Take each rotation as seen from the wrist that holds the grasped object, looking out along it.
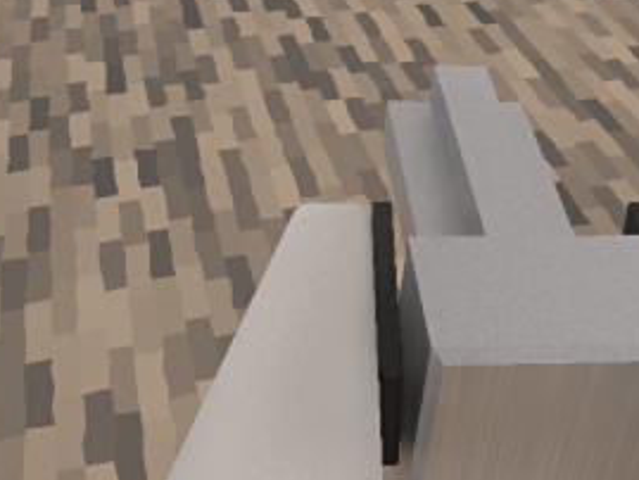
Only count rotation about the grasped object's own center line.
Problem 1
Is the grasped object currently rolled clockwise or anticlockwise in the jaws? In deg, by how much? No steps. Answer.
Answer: clockwise, 4°
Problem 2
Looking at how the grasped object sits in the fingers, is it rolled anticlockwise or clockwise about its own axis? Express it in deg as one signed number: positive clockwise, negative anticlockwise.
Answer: 4
